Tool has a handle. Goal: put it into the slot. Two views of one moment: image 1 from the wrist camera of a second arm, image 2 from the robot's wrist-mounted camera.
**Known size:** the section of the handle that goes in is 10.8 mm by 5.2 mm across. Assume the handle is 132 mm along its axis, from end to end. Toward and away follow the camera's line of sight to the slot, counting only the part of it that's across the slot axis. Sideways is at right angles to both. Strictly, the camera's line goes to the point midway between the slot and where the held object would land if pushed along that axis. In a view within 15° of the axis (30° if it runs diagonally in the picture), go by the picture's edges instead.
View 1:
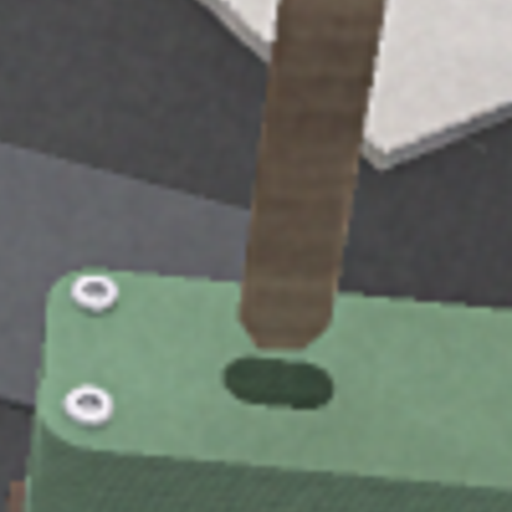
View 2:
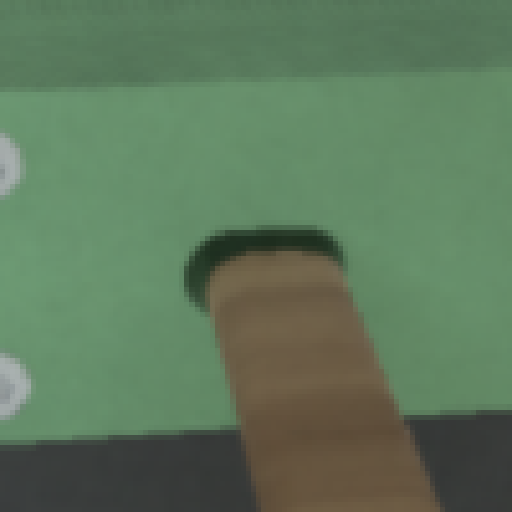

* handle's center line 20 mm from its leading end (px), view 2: [301, 366]
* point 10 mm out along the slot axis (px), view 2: [288, 317]

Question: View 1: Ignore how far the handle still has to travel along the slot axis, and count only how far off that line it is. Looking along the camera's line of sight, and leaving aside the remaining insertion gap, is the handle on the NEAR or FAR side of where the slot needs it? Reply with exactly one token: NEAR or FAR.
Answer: FAR

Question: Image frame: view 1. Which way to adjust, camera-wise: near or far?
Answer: Near.
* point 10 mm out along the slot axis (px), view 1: [293, 322]
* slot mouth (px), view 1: [278, 382]
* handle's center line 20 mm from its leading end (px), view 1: [300, 211]
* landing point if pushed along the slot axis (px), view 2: [259, 251]
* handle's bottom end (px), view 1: [280, 342]
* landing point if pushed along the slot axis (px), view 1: [274, 370]
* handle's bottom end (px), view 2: [269, 271]
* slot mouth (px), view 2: [266, 274]
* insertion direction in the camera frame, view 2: [-0.17, -0.31, 0.94]

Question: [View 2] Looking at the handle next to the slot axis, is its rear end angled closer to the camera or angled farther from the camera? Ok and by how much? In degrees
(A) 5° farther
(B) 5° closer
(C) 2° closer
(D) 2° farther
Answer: C

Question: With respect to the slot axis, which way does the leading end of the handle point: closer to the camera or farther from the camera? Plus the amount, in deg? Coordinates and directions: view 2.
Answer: 2° farther
